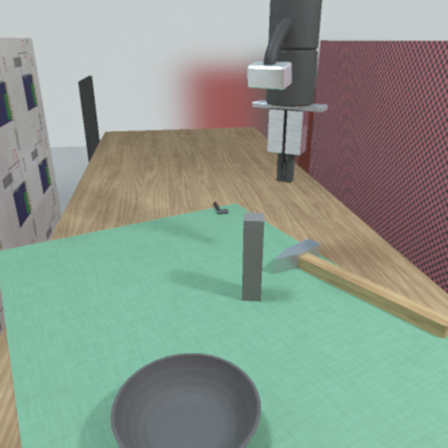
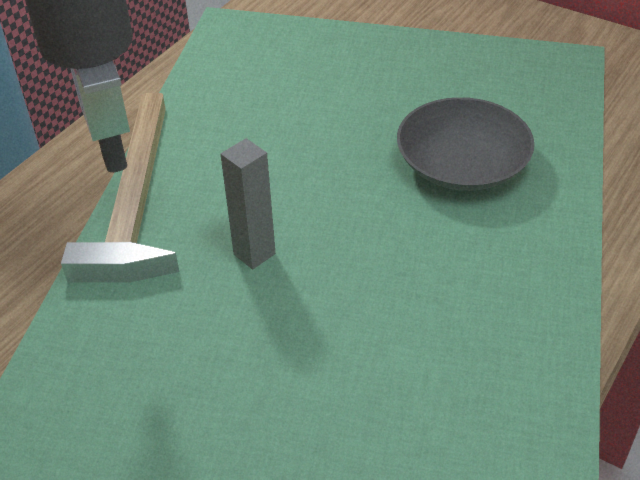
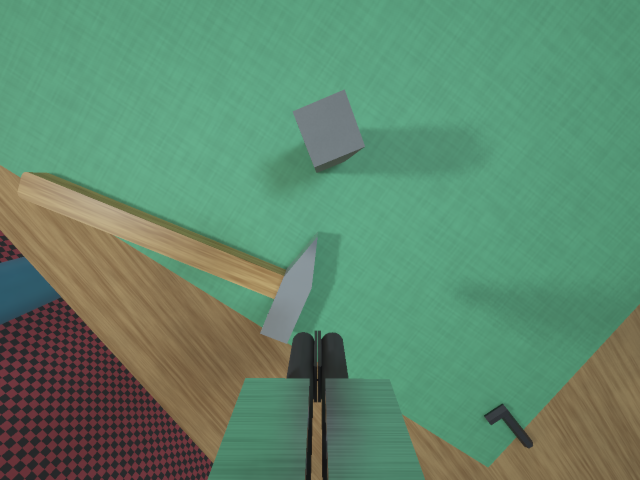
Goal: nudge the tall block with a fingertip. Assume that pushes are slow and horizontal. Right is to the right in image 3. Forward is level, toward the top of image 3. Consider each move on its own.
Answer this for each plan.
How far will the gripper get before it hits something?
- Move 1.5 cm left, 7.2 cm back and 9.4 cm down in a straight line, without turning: All the way
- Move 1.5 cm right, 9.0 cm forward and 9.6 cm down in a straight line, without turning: About 9.9 cm
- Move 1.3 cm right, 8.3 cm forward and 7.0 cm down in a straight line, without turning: About 9.0 cm
